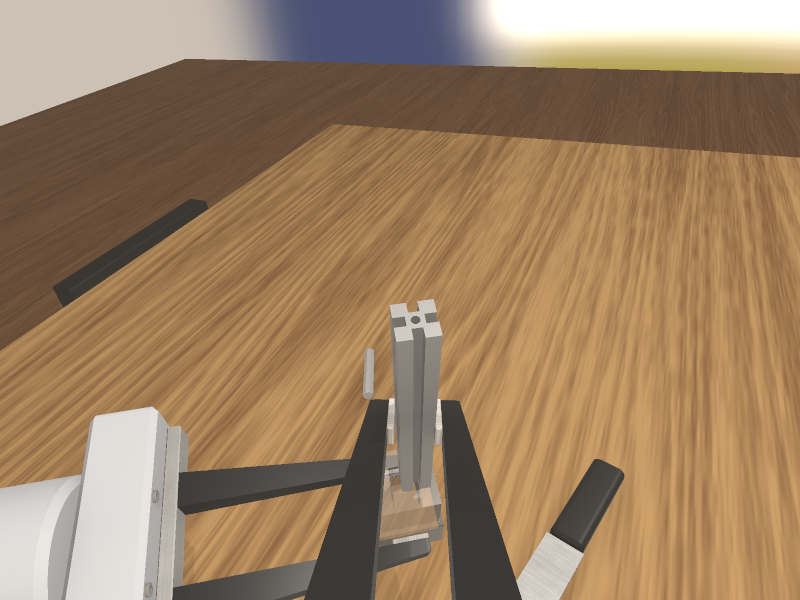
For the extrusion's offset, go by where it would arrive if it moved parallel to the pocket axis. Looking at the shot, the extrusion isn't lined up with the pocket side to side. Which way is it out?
Right
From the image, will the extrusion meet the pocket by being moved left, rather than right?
Yes
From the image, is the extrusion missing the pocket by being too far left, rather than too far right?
No
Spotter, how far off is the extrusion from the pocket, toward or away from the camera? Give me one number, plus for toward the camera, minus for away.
+4 mm
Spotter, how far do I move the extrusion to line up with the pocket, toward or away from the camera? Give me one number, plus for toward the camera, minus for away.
-4 mm
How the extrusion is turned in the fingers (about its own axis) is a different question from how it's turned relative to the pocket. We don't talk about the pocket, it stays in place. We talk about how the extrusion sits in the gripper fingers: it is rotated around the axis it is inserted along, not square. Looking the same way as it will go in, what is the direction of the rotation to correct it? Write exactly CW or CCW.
CW
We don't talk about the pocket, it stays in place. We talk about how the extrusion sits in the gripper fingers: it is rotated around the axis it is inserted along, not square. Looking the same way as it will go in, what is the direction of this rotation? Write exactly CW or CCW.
CCW
